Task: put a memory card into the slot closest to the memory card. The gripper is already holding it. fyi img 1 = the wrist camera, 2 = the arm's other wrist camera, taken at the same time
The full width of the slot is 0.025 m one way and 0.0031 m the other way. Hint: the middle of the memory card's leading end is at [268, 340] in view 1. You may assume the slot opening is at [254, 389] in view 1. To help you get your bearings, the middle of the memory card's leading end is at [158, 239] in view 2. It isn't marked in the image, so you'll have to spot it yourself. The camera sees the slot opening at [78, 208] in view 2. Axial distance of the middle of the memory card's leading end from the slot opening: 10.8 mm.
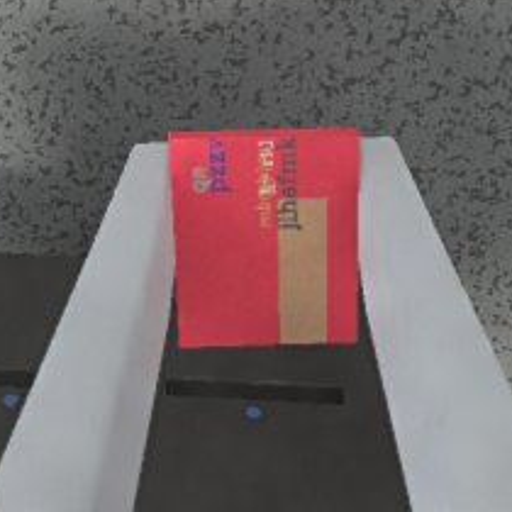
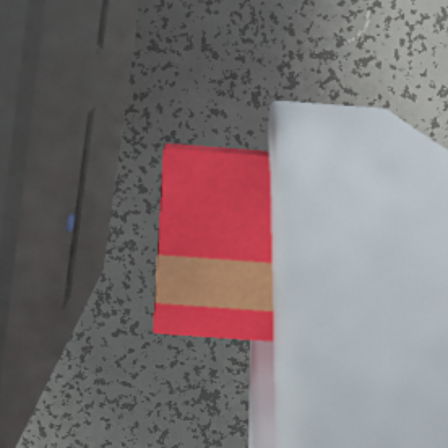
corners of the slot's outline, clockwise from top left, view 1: [166, 376], [341, 386], [342, 402], [164, 392]
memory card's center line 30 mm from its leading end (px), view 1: [264, 147]
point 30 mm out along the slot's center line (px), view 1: [268, 209]
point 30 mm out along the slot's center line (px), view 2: [312, 245]
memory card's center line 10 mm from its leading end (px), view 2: [239, 245]
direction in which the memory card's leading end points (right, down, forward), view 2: [-1.00, -0.07, -0.01]
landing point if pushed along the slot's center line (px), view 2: [72, 225]
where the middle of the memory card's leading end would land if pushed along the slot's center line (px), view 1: [263, 402]
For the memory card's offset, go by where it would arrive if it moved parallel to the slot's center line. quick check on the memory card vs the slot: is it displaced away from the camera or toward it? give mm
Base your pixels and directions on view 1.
toward the camera, 2.4 mm
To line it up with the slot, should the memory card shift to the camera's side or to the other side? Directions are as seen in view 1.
the other side
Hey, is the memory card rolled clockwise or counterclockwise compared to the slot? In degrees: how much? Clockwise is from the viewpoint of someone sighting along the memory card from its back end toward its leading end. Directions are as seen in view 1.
counterclockwise, 2°
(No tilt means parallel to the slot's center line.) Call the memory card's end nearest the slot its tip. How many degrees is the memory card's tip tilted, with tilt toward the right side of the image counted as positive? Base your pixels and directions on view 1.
5°
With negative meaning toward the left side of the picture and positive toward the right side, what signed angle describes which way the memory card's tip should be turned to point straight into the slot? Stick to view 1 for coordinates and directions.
-5°
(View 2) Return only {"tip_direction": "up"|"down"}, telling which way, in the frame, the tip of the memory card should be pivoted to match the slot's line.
{"tip_direction": "up"}
